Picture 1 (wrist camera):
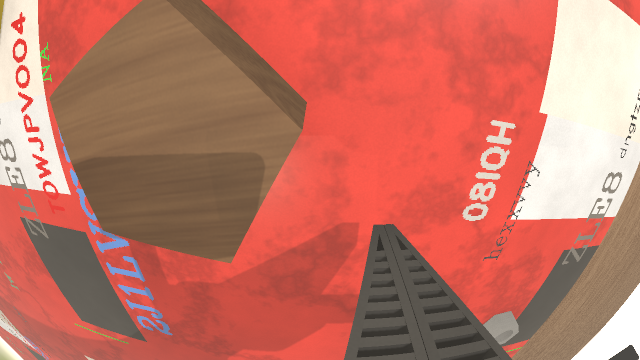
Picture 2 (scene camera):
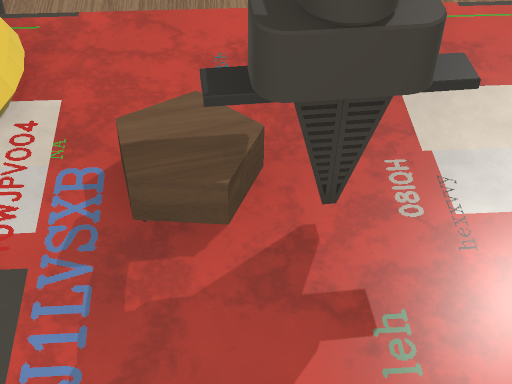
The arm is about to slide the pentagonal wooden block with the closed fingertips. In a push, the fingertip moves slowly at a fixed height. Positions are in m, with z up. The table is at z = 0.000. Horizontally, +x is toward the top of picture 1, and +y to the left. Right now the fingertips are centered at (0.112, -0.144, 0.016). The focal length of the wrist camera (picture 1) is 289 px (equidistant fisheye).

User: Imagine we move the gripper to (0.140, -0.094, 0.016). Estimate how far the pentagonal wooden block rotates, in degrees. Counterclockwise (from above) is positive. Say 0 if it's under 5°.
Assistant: 0

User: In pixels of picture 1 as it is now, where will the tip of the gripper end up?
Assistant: (234, 168)

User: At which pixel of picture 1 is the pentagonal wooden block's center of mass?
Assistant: (171, 135)

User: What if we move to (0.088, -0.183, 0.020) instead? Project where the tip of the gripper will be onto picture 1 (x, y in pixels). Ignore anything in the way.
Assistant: (458, 281)

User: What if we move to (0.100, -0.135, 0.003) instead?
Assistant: (351, 240)

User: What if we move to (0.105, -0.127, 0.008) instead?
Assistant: (332, 239)
